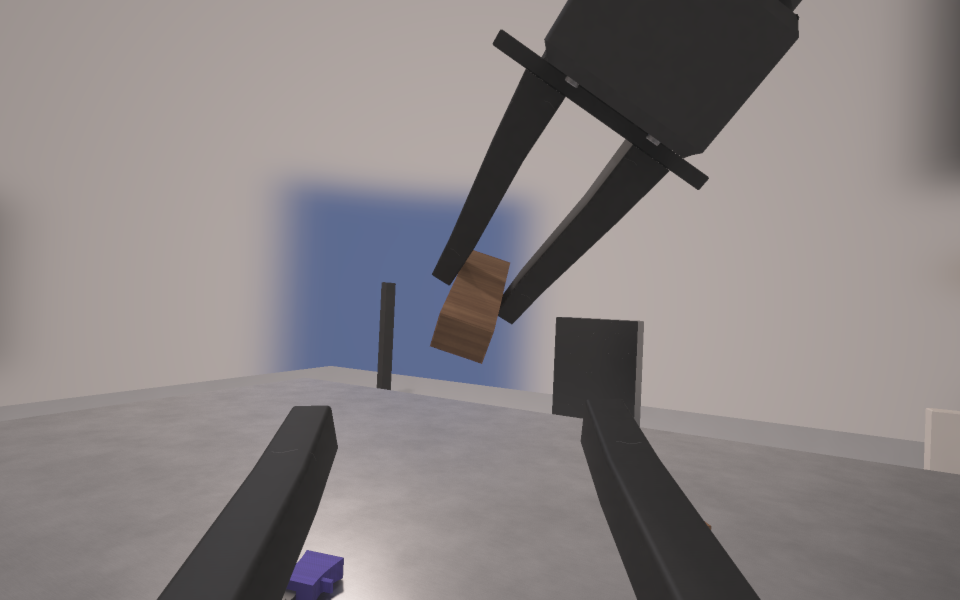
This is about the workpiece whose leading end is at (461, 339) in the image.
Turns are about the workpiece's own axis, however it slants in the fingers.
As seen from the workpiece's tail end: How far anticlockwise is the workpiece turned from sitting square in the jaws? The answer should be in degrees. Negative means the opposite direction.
-15
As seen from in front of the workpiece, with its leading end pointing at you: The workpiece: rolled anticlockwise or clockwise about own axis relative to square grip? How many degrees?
15° anticlockwise
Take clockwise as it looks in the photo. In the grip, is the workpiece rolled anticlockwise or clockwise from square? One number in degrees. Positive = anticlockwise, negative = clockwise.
15
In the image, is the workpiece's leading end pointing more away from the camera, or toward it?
toward
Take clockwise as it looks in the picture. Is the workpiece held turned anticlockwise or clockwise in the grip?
anticlockwise
